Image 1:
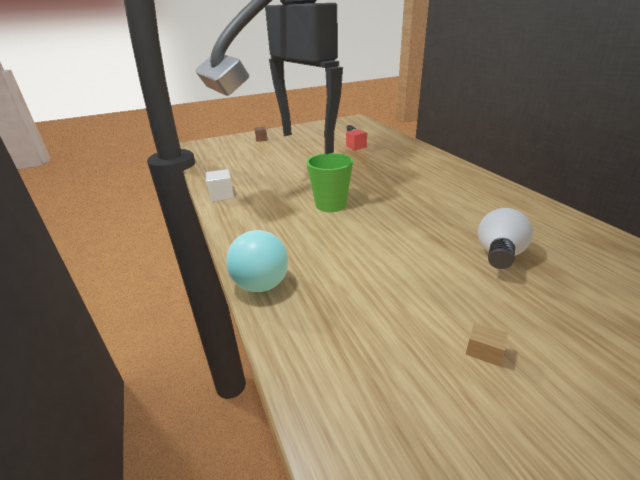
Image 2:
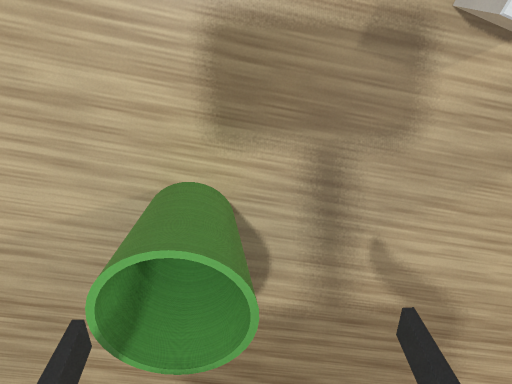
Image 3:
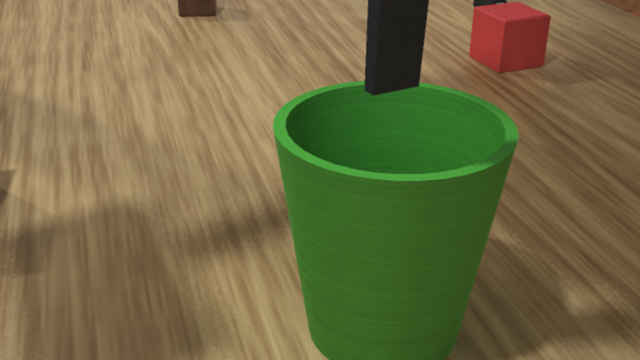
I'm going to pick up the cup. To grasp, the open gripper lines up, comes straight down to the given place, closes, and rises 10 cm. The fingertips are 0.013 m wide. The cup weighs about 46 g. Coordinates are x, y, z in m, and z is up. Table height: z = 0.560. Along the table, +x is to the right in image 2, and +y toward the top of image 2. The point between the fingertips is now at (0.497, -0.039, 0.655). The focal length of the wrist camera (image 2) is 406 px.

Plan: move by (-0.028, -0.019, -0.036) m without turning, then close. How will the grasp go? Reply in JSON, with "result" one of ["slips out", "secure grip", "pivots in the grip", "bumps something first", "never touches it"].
{"result": "secure grip"}

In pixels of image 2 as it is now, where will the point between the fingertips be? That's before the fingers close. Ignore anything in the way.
(178, 295)
